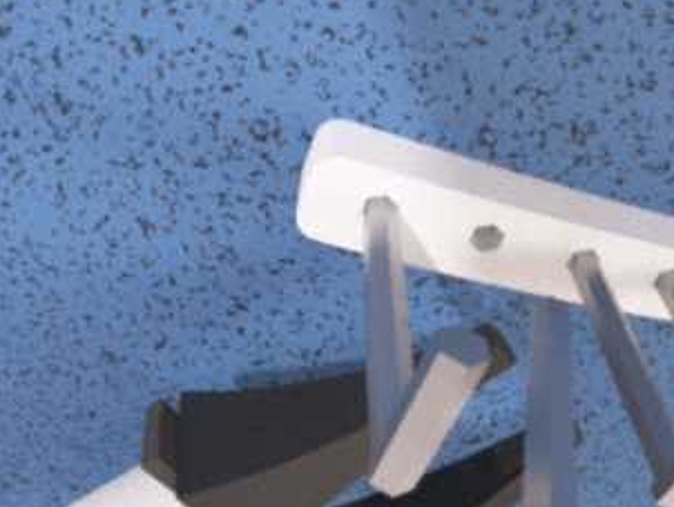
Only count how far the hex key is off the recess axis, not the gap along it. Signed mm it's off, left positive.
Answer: -7.8 mm
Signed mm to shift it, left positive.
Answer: 7.8 mm
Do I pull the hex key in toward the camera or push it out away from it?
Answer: Push it out away from the camera, 11.1 mm.
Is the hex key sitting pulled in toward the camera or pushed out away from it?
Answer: Pulled in toward the camera, 11.1 mm.
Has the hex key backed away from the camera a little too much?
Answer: No
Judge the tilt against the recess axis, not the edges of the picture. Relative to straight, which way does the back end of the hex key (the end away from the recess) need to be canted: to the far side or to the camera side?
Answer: Far side
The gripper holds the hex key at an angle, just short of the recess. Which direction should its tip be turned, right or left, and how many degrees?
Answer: Left, 11.7 degrees
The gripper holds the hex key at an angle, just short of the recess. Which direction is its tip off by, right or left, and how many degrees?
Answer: Right, 11.7 degrees
